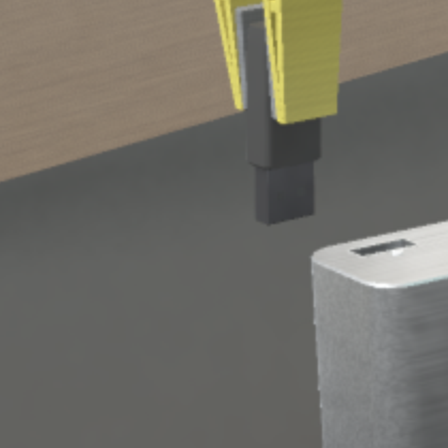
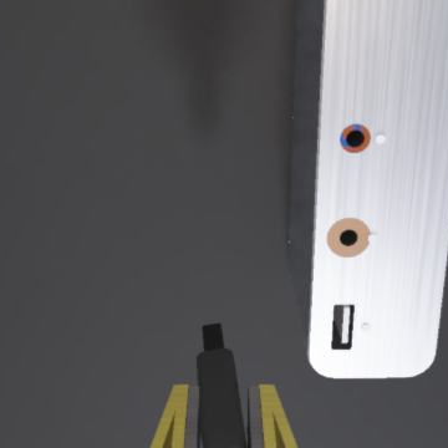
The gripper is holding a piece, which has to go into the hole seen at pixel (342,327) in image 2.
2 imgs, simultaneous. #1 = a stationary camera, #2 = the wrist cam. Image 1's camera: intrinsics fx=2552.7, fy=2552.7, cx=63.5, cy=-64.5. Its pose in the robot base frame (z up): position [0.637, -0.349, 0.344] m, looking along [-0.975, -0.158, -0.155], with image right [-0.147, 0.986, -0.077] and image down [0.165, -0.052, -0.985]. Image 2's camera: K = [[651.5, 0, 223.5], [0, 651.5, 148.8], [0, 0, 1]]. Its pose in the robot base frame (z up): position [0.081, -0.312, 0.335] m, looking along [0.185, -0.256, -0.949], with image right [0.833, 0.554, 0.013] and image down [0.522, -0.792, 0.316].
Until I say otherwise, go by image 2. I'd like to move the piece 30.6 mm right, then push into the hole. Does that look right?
No. Swing the piece's tail end 4 degrees left, pivoting on its leading end. Roll it 7 degrees clockwise, as seen from its tail end. Then make that move, and slide it straight in.

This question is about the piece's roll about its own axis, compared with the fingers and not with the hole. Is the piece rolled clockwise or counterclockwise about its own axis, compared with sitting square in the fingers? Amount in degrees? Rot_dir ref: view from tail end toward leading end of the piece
counterclockwise, 7 degrees
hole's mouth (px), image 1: (383, 247)
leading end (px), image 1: (284, 217)
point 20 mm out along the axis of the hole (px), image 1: (377, 147)
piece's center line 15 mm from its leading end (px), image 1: (284, 146)
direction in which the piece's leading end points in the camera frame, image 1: [0.03, 0.98, 0.20]
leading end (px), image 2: (214, 345)
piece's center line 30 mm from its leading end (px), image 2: (224, 435)
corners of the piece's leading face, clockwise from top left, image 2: (201, 324), (220, 322), (227, 365), (208, 368)
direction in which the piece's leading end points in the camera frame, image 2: [-0.07, -0.29, 0.95]
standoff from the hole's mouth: 0.4 mm
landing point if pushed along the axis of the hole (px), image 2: (214, 344)
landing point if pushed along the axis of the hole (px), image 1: (285, 219)

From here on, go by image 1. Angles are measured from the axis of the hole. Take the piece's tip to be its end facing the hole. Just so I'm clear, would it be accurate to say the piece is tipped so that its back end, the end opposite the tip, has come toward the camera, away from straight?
Yes

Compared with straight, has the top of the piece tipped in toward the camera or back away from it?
It has tipped 2 degrees in toward the camera.

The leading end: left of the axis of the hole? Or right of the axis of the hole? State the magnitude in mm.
left, 19.0 mm

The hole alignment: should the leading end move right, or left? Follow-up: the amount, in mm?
right, 19.0 mm
